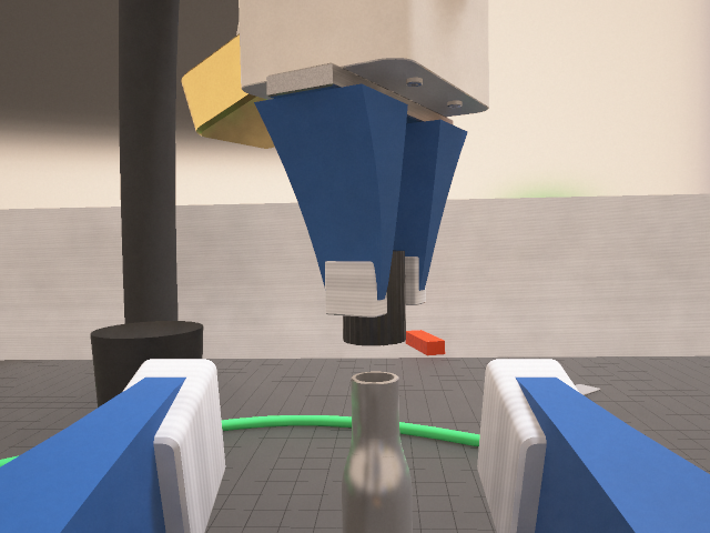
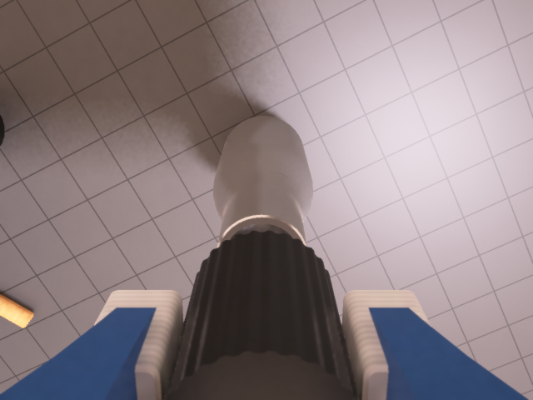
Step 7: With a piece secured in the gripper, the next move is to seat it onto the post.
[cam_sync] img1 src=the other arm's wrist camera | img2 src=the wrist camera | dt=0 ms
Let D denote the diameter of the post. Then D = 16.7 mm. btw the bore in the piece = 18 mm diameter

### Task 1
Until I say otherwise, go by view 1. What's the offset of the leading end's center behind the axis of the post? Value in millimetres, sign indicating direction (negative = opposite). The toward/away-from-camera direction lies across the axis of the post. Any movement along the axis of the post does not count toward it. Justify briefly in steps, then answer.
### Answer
View 1: leading end at (374,339), post at (374,377)
View 2: leading end at (263,294), post at (261,258)
Let g be the gap along the axis, d the offset away from view 1's camera, and s the offset to the right in view 1
s ≈ 0.1 mm
In view 1 it looks 12.7 mm out along the axis: 0.97 g + 0.25 d = 12.7
In view 2 it looks 0.3 mm across the axis (right is positive): 0.87 d + 0.49 s = 0.3
Solving: g = 13.0 mm, d = 0.3 mm
So: +0.3
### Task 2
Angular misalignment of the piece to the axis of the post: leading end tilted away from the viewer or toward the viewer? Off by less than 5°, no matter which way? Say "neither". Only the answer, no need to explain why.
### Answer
neither
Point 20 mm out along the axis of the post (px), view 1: (373,320)
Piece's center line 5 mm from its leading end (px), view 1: (374,325)
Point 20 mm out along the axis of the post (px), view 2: (260,318)
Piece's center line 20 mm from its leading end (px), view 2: (262,374)
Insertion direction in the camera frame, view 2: [0.00, -0.33, 0.94]
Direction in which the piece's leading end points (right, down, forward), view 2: [0.00, -0.33, 0.94]
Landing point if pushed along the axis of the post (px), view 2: (263,258)
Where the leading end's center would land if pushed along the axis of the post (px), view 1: (375,376)
